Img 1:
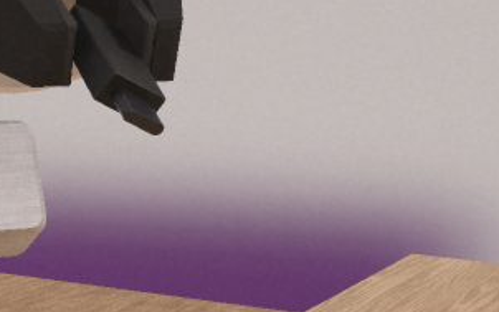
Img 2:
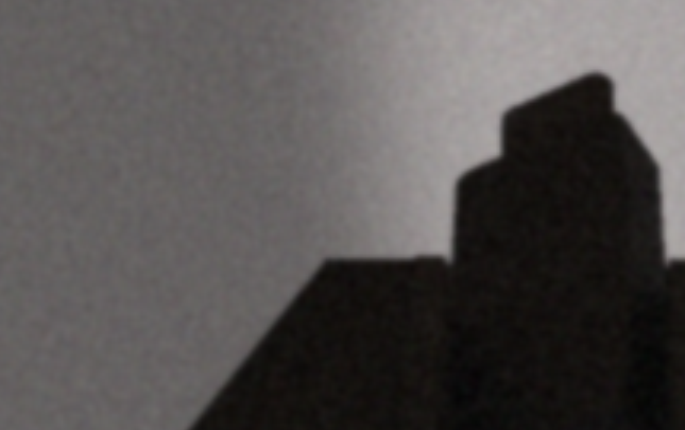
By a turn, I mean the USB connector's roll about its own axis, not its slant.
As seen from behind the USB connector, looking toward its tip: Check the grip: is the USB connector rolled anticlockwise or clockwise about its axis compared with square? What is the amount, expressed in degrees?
30 degrees anticlockwise
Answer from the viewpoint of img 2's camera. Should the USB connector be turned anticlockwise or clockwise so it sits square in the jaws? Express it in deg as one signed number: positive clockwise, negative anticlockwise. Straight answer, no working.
30
